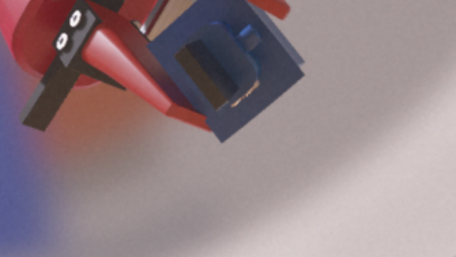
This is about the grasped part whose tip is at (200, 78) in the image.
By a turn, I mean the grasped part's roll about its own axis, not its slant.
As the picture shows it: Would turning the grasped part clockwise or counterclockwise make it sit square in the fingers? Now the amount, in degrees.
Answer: Counterclockwise, 17°
